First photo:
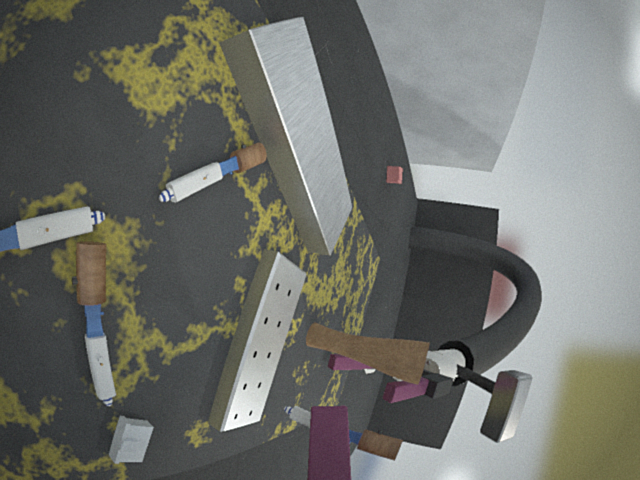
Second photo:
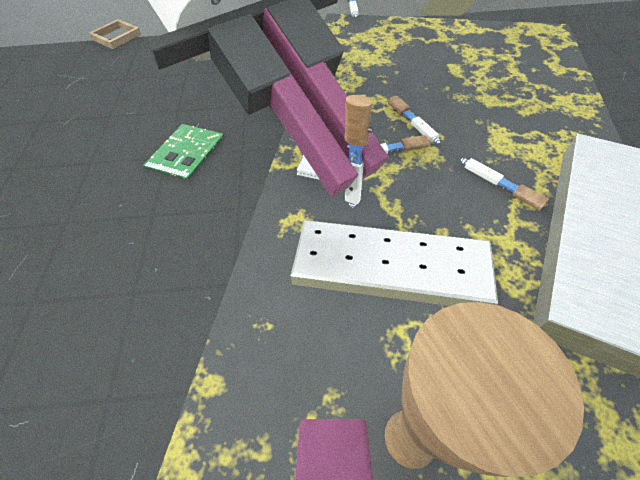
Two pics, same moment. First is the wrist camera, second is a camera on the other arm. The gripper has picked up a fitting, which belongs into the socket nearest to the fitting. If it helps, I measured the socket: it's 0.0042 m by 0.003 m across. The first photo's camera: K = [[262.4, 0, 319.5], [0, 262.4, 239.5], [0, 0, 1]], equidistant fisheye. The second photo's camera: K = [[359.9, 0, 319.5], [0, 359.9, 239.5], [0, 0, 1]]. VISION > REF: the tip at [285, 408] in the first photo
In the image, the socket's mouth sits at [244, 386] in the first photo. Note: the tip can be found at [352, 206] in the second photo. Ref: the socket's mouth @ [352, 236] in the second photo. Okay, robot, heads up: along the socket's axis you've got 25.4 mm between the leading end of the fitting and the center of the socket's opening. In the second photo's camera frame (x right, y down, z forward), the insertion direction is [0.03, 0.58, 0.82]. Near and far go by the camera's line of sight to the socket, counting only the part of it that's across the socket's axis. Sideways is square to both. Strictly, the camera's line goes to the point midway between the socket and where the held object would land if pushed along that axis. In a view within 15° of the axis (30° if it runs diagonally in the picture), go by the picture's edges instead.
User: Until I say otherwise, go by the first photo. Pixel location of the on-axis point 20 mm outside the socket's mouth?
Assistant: [276, 402]

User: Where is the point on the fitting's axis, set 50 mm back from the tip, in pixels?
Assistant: [383, 446]

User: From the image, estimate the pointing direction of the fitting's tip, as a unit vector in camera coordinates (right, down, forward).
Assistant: [-0.88, -0.12, 0.46]

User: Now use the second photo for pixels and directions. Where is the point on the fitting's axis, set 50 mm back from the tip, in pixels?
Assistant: [357, 117]

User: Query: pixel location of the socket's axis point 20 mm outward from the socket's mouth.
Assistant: [353, 212]

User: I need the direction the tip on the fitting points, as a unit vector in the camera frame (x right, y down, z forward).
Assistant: [0.03, 0.61, 0.79]

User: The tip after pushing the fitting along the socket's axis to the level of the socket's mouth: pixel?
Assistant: [350, 236]

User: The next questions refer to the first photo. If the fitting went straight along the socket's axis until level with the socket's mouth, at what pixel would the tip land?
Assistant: [244, 388]

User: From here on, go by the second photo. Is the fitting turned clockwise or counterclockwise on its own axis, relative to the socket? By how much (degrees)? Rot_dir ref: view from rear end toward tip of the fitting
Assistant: Can't tell exactly from this view: probably between 32 degrees clockwise and 12 degrees counterclockwise. A closer look or another angle would help.

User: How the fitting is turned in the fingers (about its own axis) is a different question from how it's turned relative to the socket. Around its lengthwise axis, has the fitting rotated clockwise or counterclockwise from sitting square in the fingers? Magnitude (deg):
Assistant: Hard to tell from this view: somewhere between 14 degrees counterclockwise and 57 degrees counterclockwise. A closer look or another angle would help.

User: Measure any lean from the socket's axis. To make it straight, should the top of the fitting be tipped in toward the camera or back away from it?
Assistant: It should be tipped 2 degrees in toward the camera.

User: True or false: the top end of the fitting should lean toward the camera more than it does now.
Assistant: True

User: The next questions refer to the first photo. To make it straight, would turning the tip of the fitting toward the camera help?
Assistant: Yes

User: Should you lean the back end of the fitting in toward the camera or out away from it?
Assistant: away
